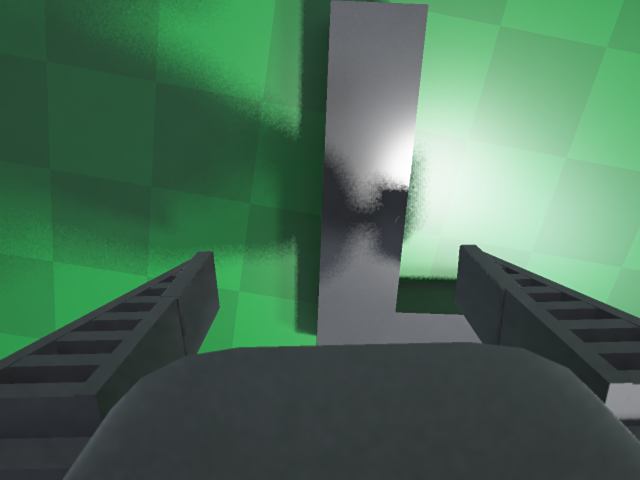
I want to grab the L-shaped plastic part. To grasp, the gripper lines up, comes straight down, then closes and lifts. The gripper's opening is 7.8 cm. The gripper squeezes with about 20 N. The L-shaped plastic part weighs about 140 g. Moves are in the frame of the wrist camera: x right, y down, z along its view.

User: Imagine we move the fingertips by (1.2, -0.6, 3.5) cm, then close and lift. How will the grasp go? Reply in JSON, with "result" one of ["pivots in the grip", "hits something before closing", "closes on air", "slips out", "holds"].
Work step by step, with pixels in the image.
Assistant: Open fingertips: (268, 256) and (457, 251)
Their height above the table: 1.0 cm
Way in: clear.
The fingers overlap it by 1.9 cm from their tips.
Width at the pads: 2.9 cm
Once gripped, the pads press on it head-on.
Weight: about 140 g
Center of mass: (389, 245), 1.4 cm horizontally from the middle of where it's gripped
The pads can hold that.
Answer: {"result": "holds"}

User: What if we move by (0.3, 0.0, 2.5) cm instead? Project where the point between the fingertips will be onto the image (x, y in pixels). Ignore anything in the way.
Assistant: (341, 271)

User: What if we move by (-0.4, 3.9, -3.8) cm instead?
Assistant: (324, 459)

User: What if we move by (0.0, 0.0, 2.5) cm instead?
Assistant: (333, 271)

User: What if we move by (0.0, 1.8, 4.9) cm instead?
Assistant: (331, 307)

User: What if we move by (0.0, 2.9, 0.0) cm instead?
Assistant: (336, 366)

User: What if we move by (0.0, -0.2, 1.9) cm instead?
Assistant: (334, 265)

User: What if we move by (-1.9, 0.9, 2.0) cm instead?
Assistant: (284, 296)
